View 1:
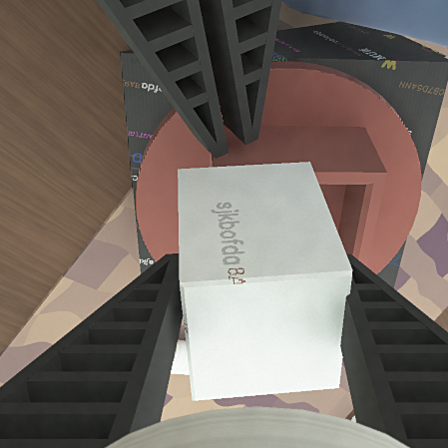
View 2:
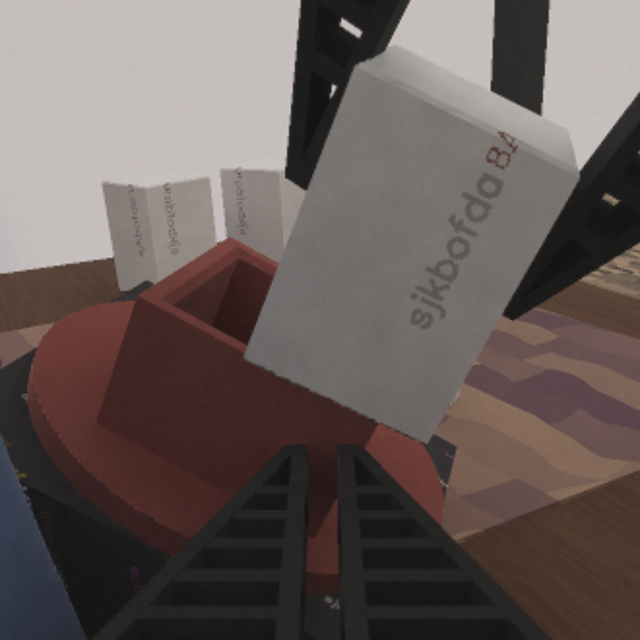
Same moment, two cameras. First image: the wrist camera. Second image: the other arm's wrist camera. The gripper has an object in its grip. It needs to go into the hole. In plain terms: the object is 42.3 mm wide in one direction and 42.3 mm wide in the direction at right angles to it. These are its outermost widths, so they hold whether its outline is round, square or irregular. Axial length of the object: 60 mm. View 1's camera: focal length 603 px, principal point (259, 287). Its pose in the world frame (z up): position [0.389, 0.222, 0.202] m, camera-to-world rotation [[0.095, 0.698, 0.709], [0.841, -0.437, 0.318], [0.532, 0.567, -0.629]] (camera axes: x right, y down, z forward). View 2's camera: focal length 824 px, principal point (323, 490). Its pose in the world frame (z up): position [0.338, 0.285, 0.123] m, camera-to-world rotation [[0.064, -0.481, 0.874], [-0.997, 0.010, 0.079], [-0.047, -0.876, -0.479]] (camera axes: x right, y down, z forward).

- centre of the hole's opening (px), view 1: (292, 243)
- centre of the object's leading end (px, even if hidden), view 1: (245, 220)
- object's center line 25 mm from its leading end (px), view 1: (253, 263)
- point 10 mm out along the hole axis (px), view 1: (296, 260)
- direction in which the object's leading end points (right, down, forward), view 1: [-0.11, -0.62, 0.78]
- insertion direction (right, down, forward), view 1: [-0.08, -0.64, 0.76]
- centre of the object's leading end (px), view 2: (351, 364)
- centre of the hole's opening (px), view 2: (294, 319)
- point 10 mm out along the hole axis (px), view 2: (311, 283)
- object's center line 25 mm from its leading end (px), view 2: (397, 267)
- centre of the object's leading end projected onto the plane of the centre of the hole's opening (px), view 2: (349, 369)
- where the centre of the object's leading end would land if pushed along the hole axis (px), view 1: (245, 218)
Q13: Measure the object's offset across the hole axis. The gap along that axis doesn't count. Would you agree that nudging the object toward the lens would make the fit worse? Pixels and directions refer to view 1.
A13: Yes
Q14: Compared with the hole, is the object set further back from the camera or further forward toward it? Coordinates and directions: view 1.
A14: Further forward
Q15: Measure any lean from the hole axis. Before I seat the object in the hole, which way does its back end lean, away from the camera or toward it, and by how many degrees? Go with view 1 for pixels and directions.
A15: Toward the camera, by 2 degrees.
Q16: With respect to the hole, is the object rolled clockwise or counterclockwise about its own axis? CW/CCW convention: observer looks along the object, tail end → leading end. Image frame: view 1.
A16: counterclockwise
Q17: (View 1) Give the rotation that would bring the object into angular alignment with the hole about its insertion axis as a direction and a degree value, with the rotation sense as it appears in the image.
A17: clockwise 3 deg
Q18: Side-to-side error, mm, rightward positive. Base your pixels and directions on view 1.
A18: -15.0 mm
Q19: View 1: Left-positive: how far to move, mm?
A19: -15.0 mm
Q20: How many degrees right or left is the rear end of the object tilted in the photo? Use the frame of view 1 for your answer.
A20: 2° right.
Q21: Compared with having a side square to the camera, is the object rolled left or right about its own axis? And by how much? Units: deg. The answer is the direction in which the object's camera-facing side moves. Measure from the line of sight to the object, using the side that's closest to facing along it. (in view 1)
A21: 8° right
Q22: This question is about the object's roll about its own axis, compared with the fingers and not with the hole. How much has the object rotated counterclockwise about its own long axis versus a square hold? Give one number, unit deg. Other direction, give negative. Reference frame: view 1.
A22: 0
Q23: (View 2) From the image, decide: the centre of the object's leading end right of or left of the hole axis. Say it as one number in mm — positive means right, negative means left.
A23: 16.6
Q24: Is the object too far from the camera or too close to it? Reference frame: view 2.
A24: Too close to the camera, by 12.1 mm.
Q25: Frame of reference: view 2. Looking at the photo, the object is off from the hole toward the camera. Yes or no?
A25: Yes
